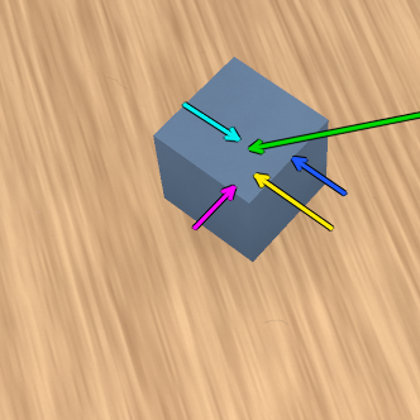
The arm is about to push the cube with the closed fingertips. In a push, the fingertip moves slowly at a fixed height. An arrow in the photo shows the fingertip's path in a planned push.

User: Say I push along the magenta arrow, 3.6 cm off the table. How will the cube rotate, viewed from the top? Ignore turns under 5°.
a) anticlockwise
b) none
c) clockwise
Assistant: a
